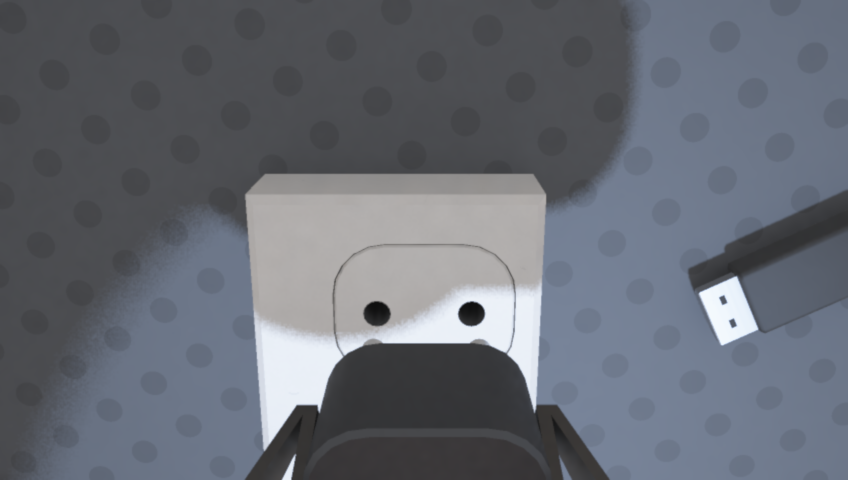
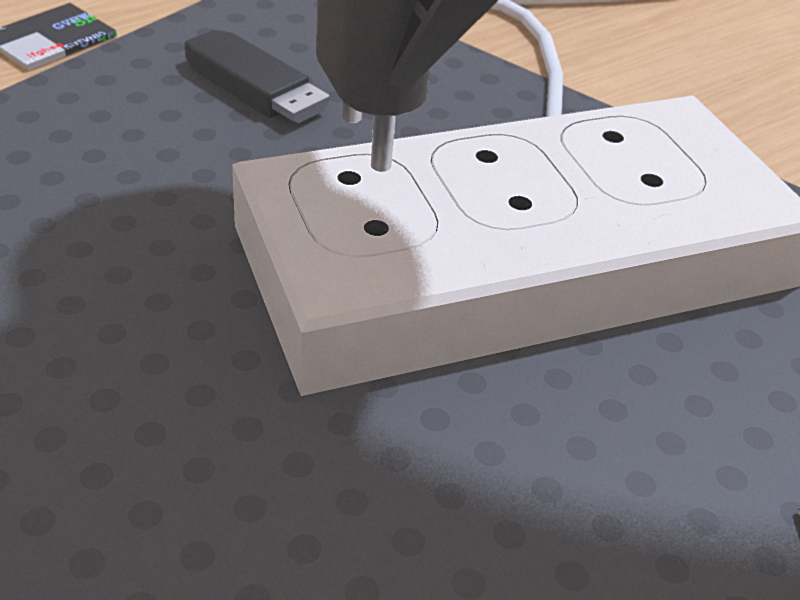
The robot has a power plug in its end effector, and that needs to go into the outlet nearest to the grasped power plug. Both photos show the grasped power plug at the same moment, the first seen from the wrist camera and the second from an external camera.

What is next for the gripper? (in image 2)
It's lined up and straight, so guide it straight in.
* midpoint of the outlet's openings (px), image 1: x=424, y=313
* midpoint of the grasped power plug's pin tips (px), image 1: x=426, y=348
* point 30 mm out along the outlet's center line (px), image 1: x=423, y=385
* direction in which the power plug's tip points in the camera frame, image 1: [0.00, -0.30, 0.96]
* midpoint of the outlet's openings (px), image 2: x=362, y=202
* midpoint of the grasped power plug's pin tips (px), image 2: x=366, y=142
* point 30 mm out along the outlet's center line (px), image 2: x=369, y=85
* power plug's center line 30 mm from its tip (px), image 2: x=374, y=13
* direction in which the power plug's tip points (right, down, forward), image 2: [-0.07, 0.74, 0.67]
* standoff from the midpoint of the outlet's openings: 16 mm
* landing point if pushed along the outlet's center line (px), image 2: x=362, y=201
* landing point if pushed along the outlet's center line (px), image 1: x=426, y=314
